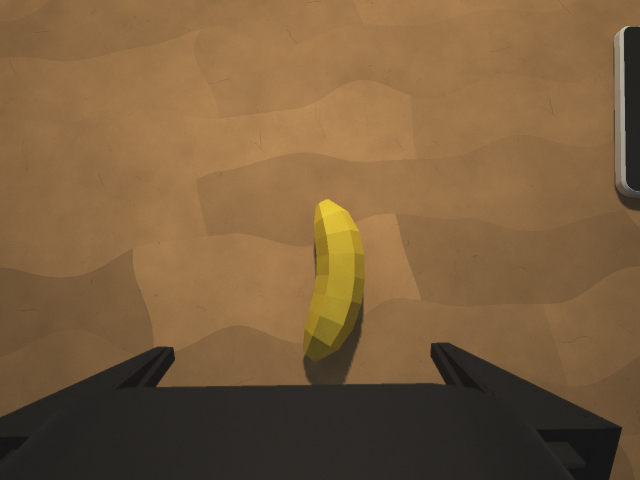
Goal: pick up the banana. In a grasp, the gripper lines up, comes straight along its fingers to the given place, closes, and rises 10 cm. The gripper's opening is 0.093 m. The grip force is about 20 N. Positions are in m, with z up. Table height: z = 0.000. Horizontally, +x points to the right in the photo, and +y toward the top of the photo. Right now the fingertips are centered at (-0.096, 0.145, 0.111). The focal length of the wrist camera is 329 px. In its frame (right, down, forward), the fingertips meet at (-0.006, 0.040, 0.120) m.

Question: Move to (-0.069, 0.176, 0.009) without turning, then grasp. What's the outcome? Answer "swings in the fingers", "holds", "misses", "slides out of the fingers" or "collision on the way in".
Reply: holds

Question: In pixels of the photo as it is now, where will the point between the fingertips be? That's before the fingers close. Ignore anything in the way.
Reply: (350, 282)

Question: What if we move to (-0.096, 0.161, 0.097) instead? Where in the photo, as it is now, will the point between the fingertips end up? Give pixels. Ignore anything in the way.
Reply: (304, 306)

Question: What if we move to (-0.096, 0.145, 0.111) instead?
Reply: (300, 351)
